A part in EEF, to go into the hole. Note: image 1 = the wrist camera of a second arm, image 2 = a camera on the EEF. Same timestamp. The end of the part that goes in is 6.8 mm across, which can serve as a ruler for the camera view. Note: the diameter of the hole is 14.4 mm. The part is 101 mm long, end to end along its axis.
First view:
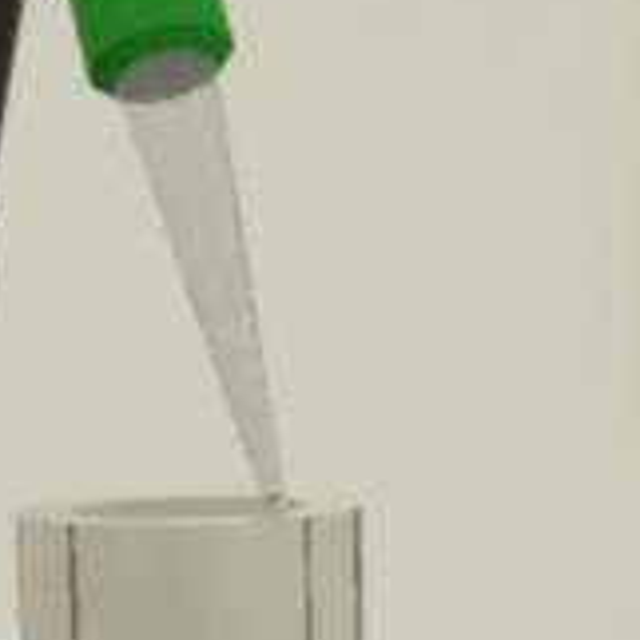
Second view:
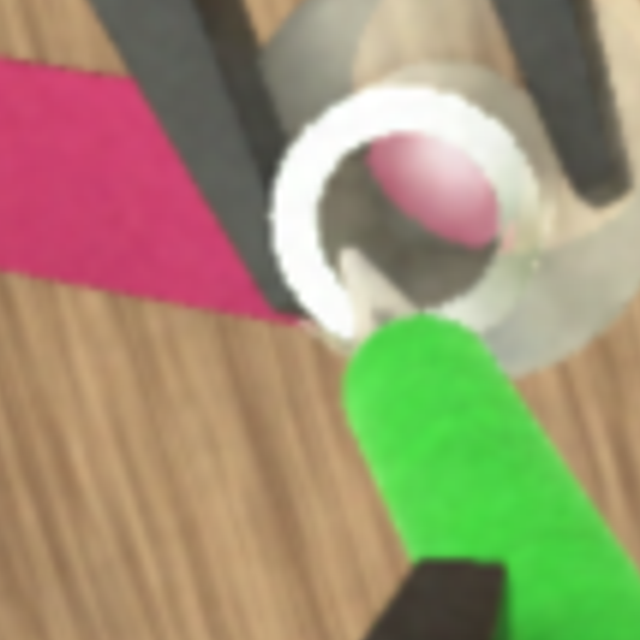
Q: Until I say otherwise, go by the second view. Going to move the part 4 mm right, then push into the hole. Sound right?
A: Not yet. Tilt the part's rear end 17° left and 7° up in the image, pivoting on its tip. Then make that move, and push it straight in.
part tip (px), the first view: x=273, y=497
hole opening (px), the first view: x=188, y=507
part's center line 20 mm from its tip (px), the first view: x=195, y=195
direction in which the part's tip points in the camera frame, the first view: [0.24, 0.95, -0.20]
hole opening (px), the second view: x=407, y=222
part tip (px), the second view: x=349, y=256
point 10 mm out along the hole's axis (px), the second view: x=390, y=242
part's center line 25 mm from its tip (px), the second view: x=406, y=363
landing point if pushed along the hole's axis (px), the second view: x=349, y=256
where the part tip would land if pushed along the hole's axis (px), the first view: x=274, y=503
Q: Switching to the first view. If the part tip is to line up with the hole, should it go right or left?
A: left
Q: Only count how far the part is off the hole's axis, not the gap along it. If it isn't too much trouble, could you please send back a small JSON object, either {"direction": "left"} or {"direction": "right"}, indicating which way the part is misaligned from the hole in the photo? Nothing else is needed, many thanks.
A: {"direction": "right"}
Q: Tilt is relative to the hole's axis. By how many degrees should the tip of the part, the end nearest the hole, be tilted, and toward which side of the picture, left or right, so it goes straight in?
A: 12° to the left
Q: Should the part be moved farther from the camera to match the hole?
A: No
